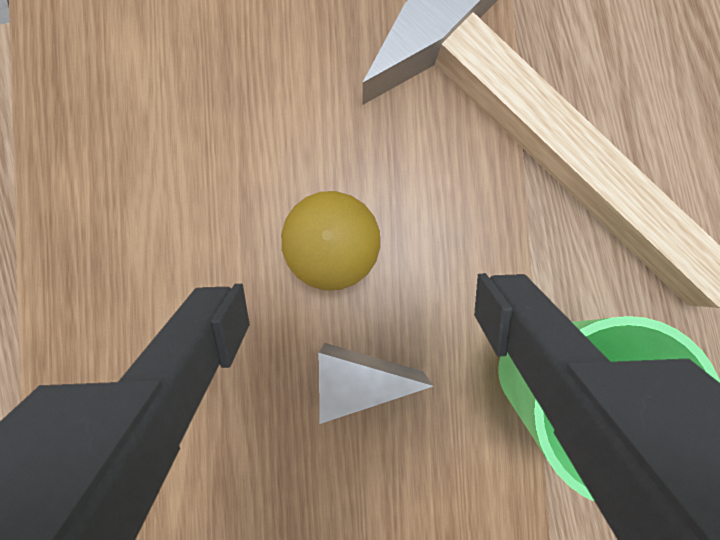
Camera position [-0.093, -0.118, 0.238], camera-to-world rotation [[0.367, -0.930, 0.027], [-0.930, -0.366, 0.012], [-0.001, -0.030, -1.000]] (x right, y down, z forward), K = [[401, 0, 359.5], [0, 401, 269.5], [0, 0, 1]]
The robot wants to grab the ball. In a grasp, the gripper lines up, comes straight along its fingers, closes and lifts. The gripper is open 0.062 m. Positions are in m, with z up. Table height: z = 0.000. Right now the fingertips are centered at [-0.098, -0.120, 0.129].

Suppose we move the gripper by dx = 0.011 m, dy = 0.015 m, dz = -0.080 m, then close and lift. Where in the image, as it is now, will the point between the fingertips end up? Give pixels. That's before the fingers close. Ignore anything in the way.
[340, 258]

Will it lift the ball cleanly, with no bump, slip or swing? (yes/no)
no
